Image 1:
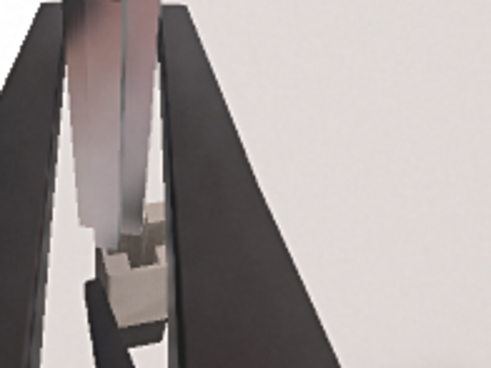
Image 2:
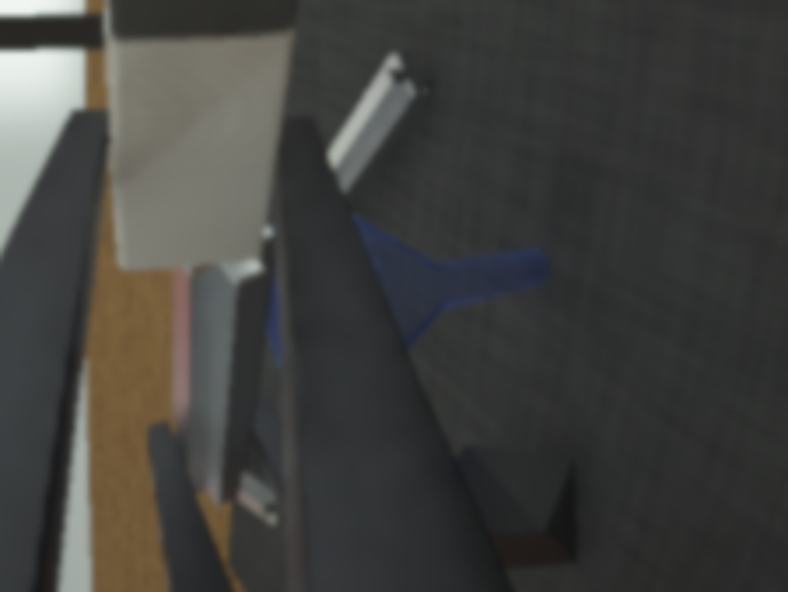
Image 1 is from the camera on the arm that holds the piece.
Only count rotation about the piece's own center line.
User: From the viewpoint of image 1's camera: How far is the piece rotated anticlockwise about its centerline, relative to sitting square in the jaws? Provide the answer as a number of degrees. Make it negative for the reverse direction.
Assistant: -9.4

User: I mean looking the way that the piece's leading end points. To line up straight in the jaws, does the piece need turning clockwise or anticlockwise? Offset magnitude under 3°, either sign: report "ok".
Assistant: Anticlockwise
